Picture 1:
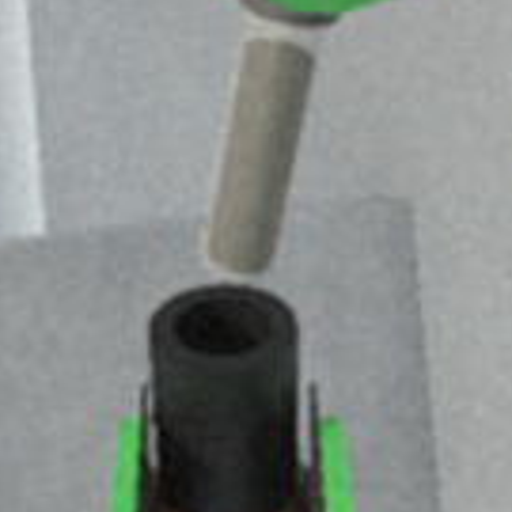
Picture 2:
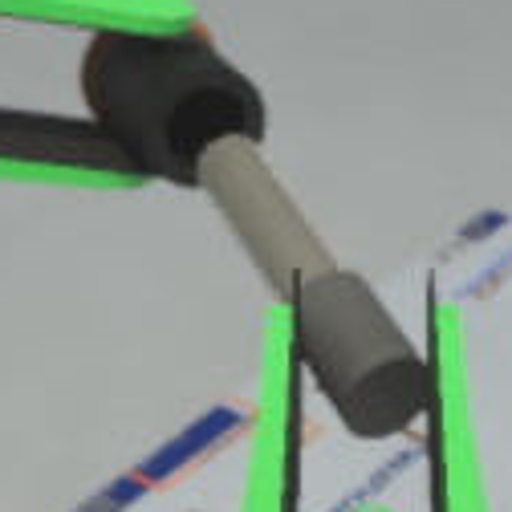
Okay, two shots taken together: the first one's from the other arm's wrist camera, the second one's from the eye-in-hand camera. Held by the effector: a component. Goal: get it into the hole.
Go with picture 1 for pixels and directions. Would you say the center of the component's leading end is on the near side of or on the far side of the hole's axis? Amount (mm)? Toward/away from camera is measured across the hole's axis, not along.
0.6 mm to the far side
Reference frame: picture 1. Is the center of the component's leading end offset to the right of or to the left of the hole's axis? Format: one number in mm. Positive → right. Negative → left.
1.7
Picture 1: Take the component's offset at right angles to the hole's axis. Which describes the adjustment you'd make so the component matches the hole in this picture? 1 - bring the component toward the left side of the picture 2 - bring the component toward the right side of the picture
1
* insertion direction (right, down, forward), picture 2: [-0.40, -0.21, 0.89]
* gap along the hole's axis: 6.7 mm
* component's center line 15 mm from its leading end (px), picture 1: (265, 129)
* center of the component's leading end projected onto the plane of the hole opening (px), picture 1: (239, 322)
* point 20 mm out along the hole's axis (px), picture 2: (268, 190)
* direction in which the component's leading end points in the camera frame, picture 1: [-0.17, 0.94, 0.31]
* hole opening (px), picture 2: (206, 128)
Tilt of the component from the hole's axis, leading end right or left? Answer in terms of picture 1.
left
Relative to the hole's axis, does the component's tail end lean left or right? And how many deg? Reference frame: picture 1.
11.8 degrees right
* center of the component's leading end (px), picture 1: (237, 265)
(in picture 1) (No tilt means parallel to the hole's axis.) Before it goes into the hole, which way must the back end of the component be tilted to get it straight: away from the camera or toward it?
The back end must be tilted 4.8° toward the camera.
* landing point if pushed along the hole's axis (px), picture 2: (207, 142)
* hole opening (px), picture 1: (222, 326)
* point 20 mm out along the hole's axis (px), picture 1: (216, 152)
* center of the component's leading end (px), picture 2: (227, 162)
